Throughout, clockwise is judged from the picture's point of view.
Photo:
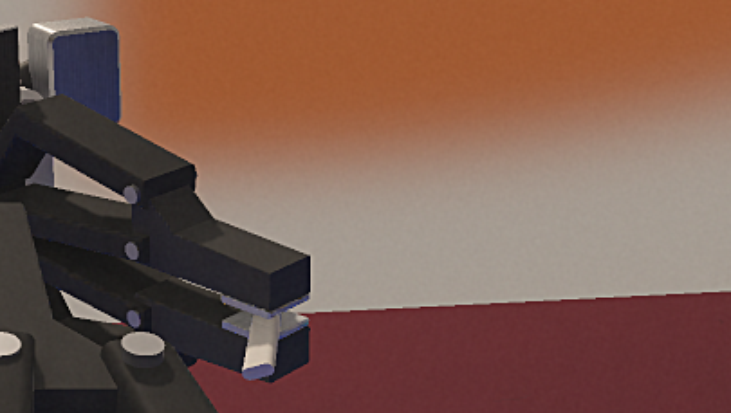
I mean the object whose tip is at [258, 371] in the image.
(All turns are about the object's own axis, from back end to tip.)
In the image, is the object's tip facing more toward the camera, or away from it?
Toward
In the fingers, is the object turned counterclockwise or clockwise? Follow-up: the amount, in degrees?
Counterclockwise, 22°
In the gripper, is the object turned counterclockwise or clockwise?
Counterclockwise
